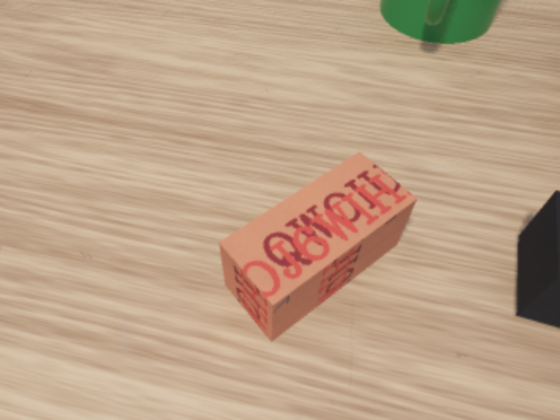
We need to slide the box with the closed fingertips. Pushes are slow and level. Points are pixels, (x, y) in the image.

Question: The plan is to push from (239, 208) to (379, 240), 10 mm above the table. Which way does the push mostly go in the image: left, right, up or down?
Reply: right

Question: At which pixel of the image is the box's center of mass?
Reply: (316, 243)

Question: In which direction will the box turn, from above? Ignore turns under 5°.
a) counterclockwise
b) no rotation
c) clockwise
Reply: c
